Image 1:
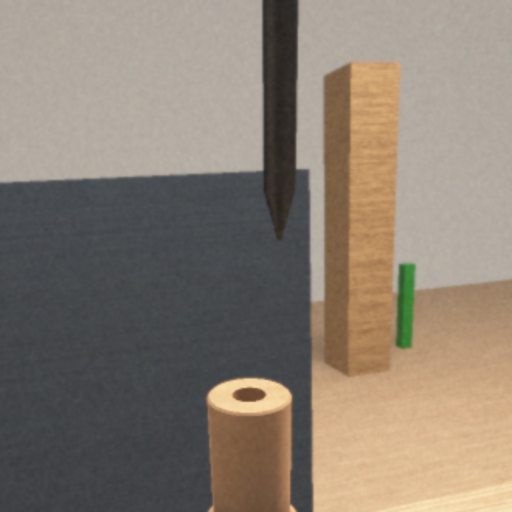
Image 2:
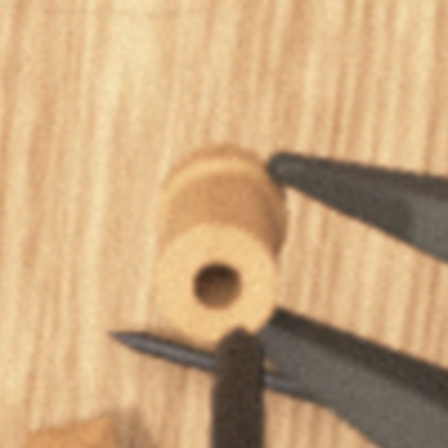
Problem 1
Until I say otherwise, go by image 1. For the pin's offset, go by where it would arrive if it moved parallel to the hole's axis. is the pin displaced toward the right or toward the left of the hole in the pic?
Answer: toward the right
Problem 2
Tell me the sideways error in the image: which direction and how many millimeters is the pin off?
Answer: Right, 5.0 mm
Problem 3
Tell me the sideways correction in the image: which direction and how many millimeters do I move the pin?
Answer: Left, 5.0 mm
